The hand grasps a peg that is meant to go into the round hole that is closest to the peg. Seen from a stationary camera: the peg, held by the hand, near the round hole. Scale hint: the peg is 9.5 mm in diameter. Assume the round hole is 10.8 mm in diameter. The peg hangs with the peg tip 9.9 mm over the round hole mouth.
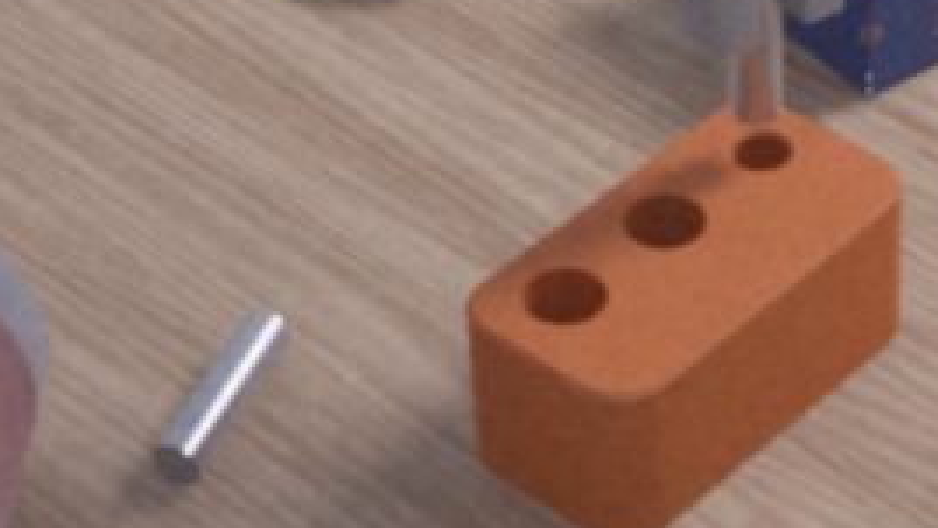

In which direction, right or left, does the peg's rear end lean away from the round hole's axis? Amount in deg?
0°

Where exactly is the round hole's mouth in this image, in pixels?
[760, 150]

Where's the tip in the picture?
[756, 109]

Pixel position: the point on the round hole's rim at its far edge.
[760, 132]

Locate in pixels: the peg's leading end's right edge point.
[782, 109]

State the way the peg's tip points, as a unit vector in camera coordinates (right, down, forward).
[-0.01, 0.74, 0.67]

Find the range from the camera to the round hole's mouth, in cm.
63.4 cm

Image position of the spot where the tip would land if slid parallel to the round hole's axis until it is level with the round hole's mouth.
[756, 152]

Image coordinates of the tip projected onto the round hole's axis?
[760, 107]

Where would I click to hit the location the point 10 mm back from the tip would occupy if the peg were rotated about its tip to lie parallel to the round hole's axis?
[755, 65]

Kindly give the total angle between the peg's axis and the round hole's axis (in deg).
0°
